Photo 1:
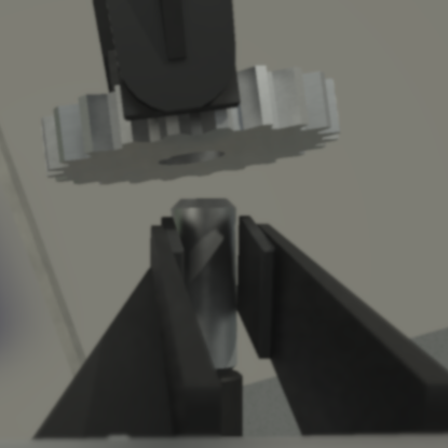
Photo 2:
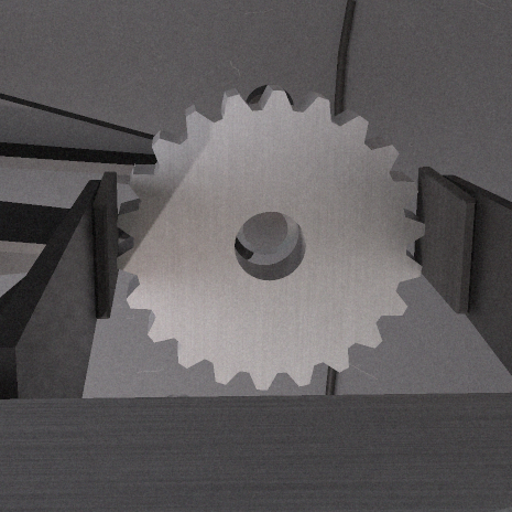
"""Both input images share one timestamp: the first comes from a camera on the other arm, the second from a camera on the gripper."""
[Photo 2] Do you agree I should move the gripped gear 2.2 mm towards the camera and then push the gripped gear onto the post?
No. That move goes the wrong way. Tilt the gripped gear's back end 6 degrees left and 6 degrees away from the camera, pivoting on its leading end. Shift the gripped gear 2.2 mm away from the camera. Then guide it straight on.
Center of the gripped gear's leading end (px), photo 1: (191, 158)
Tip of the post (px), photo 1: (203, 198)
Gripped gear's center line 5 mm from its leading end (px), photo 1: (188, 132)
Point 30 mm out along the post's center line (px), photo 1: (201, 41)
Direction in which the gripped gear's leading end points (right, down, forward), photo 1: [0.12, 0.99, -0.05]
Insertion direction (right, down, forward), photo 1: [0.02, 1.00, 0.06]
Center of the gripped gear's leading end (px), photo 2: (265, 232)
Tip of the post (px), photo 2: (265, 228)
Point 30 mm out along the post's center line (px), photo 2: (263, 291)
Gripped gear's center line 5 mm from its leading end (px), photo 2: (267, 239)
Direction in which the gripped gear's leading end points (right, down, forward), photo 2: [0.00, -0.25, 0.97]
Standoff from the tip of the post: 7.8 mm
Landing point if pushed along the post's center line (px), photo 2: (265, 218)
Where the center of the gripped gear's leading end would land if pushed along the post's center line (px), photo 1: (191, 198)
